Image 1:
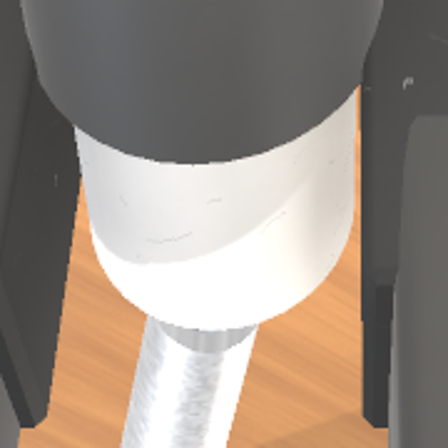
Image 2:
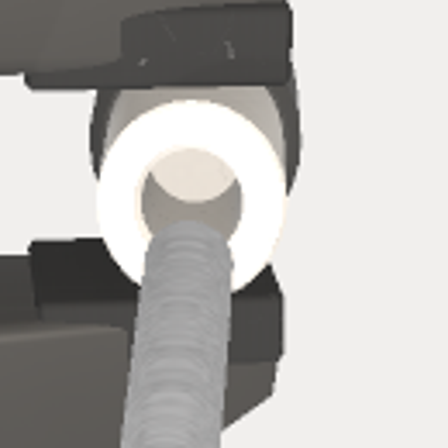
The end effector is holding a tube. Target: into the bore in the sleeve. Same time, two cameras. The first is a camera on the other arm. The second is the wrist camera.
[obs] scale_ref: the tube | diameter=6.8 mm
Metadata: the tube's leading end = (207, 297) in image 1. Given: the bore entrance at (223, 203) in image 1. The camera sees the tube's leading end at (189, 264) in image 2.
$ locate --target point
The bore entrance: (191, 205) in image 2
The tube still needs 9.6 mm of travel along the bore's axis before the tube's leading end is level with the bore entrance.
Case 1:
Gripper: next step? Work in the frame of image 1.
Tilt the tube's rear end 11.0° right, pivoting on its tip. Move the tube 1.4 mm right. Then slide it straight in.
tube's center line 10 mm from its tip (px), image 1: (186, 388)
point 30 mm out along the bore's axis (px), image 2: (184, 341)
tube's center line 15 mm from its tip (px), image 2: (178, 372)
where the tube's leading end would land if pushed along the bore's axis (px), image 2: (191, 224)
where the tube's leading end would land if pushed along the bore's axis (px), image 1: (199, 204)
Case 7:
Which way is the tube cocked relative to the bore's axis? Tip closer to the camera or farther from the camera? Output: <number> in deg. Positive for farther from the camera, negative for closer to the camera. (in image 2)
-10.9
